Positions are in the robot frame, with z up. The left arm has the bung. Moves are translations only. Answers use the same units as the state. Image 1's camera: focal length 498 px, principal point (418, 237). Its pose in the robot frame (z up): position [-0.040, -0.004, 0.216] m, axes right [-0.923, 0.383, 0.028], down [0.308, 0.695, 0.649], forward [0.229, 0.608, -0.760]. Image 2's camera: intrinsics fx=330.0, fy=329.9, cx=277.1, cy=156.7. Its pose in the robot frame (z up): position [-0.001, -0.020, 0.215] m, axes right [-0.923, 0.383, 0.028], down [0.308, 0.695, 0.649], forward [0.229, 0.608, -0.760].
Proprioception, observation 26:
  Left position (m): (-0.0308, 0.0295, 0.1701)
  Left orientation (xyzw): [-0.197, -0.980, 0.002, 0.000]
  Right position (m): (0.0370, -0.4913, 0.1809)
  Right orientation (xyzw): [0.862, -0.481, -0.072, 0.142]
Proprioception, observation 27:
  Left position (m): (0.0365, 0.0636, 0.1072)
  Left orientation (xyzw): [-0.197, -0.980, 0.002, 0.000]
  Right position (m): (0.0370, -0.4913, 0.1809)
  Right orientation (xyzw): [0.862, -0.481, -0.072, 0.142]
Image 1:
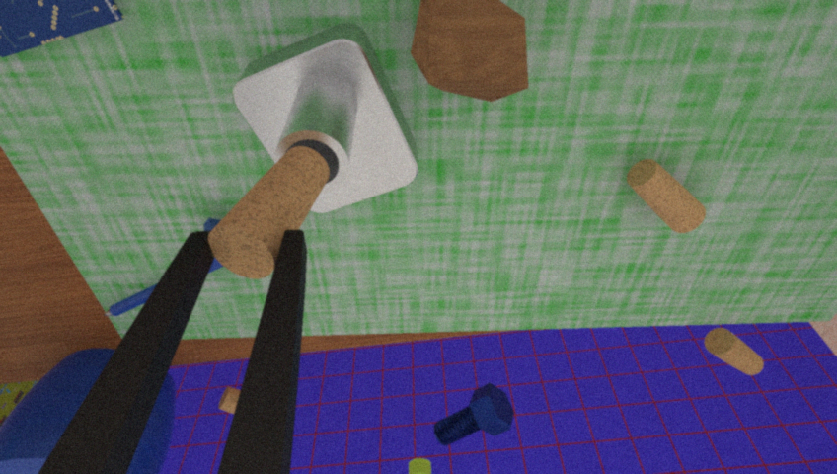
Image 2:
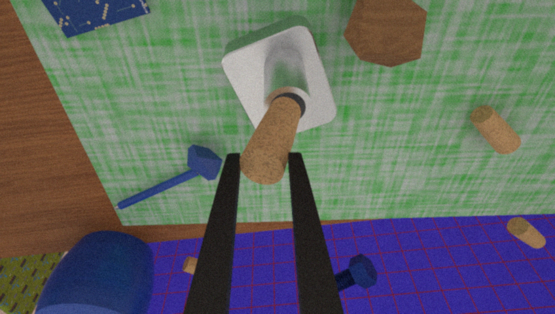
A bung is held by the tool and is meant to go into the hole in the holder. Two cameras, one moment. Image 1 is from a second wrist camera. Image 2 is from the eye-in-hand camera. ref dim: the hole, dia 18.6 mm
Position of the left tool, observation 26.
(-0.0308, 0.0295, 0.1701)

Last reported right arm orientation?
[0.862, -0.481, -0.072, 0.142]

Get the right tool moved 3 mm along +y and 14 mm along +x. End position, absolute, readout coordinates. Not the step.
(0.0510, -0.4883, 0.1809)
